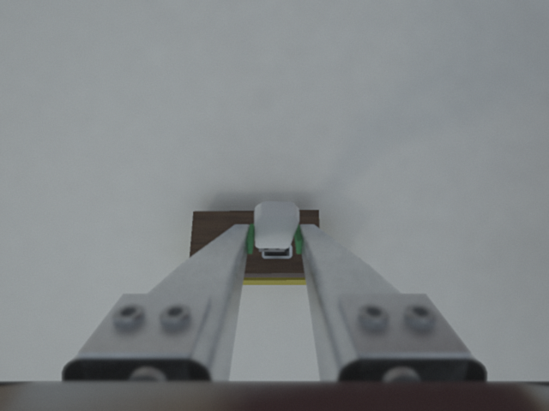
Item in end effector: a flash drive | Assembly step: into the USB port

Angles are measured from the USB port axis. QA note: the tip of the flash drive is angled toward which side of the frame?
Left

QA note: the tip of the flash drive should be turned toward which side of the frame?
Right

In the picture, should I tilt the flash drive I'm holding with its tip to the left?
No

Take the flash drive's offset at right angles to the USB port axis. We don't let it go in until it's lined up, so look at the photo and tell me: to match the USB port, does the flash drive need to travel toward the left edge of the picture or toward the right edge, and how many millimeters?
Toward the right edge, 2 mm

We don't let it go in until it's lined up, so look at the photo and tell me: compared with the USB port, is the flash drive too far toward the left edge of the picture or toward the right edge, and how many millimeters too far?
Toward the left edge, 2 mm
